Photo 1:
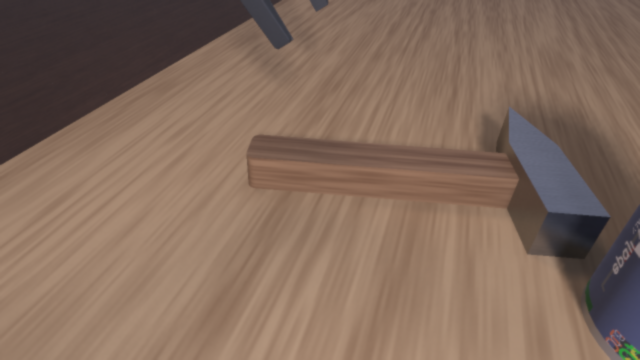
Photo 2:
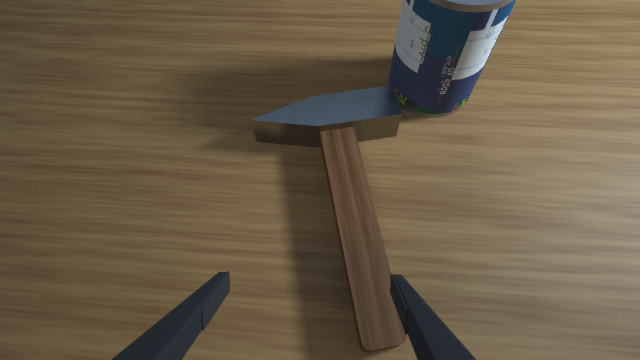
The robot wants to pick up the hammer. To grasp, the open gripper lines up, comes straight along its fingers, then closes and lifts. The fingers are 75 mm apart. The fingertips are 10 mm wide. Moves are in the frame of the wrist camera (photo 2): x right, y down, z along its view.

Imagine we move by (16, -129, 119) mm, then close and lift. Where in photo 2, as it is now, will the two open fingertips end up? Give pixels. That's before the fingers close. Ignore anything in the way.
(286, 76) and (382, 76)

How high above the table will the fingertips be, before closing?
43 mm

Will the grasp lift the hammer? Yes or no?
No

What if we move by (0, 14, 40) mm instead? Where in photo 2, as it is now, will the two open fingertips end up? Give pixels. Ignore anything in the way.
(246, 286) and (377, 288)

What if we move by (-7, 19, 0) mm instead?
(214, 321) and (374, 324)
